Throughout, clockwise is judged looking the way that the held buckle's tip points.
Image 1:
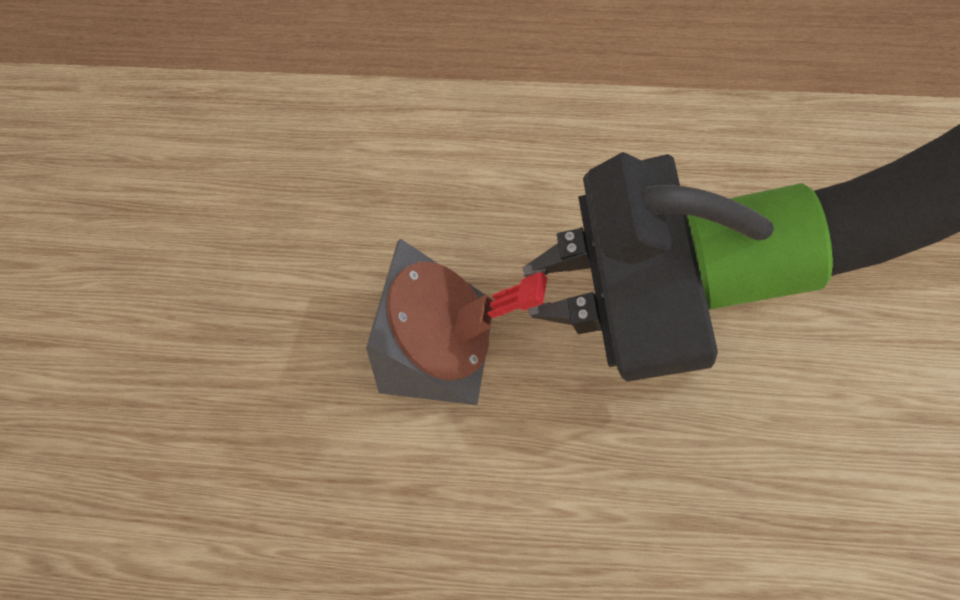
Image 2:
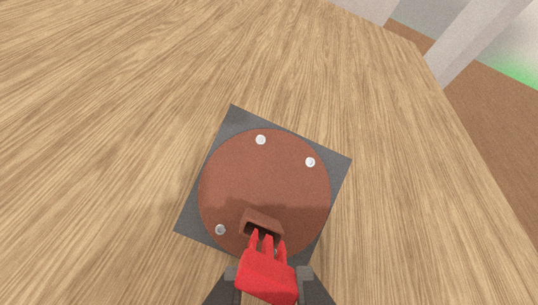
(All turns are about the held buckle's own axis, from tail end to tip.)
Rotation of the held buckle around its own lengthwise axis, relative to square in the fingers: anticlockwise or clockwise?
clockwise

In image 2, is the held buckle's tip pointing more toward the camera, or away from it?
away
